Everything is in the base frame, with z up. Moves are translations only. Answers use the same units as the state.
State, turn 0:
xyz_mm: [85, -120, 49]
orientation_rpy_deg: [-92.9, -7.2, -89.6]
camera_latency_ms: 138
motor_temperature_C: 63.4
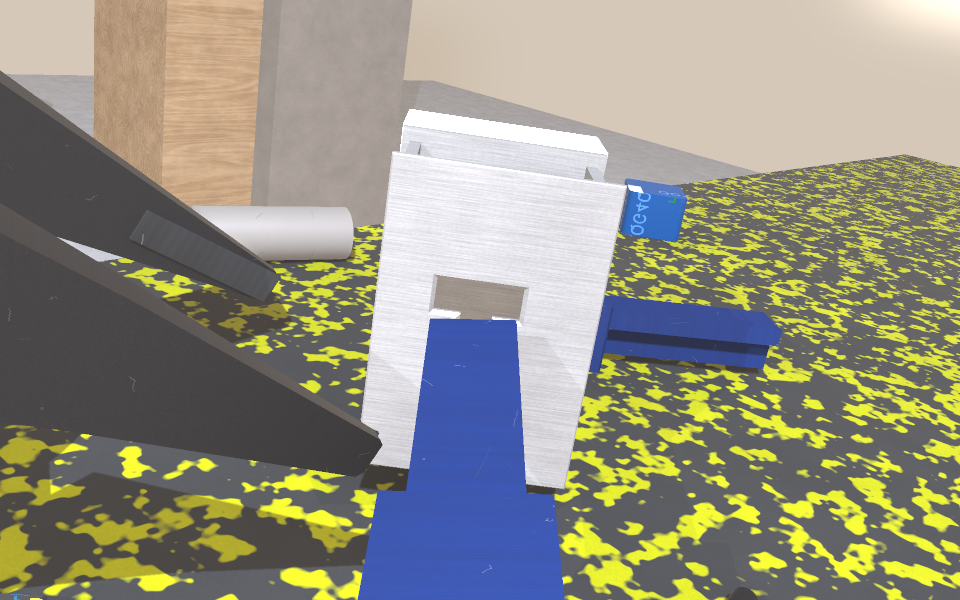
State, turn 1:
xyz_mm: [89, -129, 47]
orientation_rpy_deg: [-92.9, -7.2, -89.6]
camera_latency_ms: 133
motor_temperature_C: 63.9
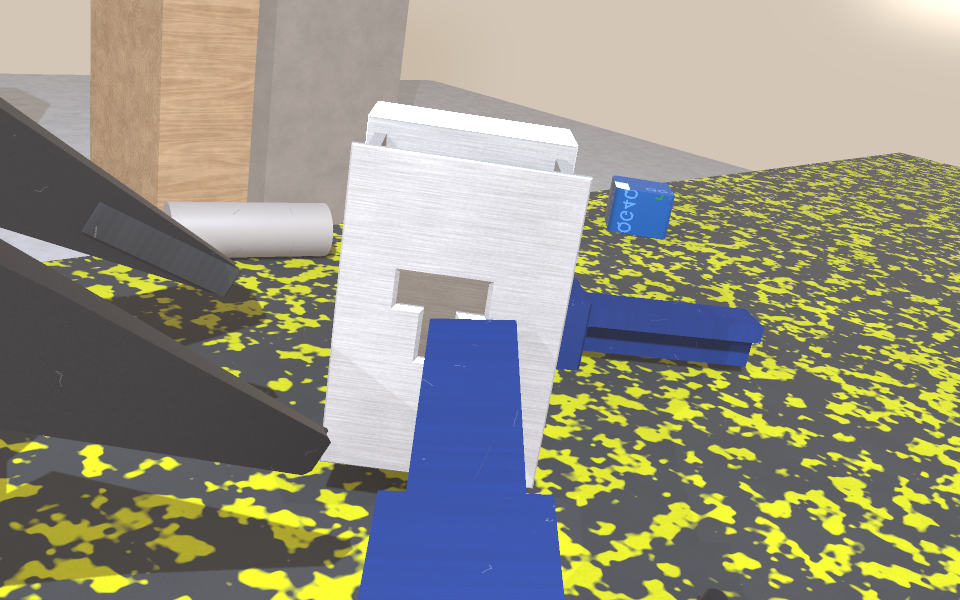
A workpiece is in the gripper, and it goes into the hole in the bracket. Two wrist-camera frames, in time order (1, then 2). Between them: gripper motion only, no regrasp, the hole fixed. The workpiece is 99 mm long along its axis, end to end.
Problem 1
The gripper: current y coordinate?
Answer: -129
